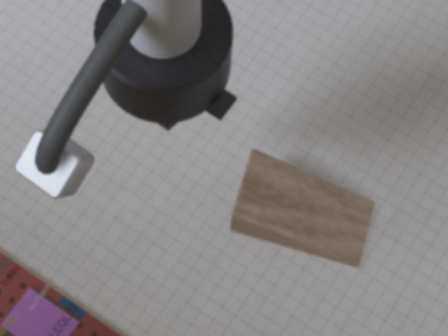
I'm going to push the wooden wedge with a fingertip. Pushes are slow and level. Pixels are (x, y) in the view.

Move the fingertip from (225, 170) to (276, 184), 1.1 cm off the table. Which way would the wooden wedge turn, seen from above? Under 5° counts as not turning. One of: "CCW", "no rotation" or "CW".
CW
